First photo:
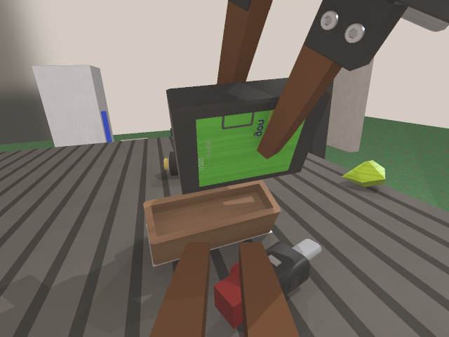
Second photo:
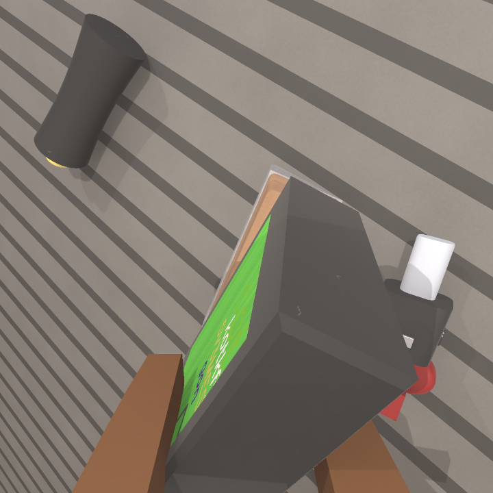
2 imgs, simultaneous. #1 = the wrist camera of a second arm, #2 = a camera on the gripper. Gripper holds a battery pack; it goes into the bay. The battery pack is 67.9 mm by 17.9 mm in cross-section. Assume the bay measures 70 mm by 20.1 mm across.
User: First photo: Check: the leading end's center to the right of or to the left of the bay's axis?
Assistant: right
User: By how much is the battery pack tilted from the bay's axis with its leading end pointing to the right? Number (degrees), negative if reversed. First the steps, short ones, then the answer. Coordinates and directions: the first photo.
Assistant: Leading end at (239, 172)
50 mm back along its center line: (249, 91)
If it were straight, that would be at (260, 91)
The difference has a component of 10.6 px to the left
At about 2.36 px/mm, that's 10.6 / 2.36 = 4.5 mm
Its tail end leans asin(4.5 / 50) = 5° that way, so its leading end points to the right
Answer: 5
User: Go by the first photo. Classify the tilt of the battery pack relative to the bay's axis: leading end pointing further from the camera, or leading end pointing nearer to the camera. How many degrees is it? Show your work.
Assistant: If it were straight, the battery pack would be seen about 46° from end-on
It's seen about 43° from end-on
Its tail end leans 46 - 43 = 3° nearer to the camera, so its leading end points further from the camera
Answer: 3° further
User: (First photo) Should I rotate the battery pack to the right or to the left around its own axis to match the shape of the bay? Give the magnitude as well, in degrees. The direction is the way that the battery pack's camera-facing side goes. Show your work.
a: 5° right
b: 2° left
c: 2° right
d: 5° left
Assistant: Across its leading end, its midline runs from (182, 182) to (290, 163)
Matched to the bay, that would run from (183, 186) to (288, 160)
So it's rolled about 5° to the left
Answer: a
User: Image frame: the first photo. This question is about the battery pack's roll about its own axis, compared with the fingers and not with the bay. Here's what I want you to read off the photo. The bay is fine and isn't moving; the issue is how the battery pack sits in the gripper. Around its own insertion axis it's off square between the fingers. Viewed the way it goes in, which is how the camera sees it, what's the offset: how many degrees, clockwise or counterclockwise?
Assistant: 26 degrees clockwise
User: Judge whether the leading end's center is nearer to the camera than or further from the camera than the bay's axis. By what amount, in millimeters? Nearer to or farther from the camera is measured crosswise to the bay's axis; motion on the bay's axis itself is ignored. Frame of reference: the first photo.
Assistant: 13.0 mm further
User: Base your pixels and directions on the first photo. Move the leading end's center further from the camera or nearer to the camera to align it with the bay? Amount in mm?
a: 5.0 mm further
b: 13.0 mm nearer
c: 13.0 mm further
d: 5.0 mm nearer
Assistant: b
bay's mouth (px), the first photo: (214, 206)
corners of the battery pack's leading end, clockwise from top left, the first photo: (180, 172), (285, 154), (296, 172), (184, 193)
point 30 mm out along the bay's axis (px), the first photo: (221, 171)
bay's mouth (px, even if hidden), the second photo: (261, 304)
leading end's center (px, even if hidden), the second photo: (258, 293)
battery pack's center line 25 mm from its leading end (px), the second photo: (245, 361)
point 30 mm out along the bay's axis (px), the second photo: (255, 366)
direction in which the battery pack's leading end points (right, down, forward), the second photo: [0.15, -0.47, 0.87]
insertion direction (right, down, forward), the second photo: [0.11, -0.40, 0.91]
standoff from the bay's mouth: 19.0 mm
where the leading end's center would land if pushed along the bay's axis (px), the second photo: (261, 262)
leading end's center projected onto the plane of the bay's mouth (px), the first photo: (234, 193)
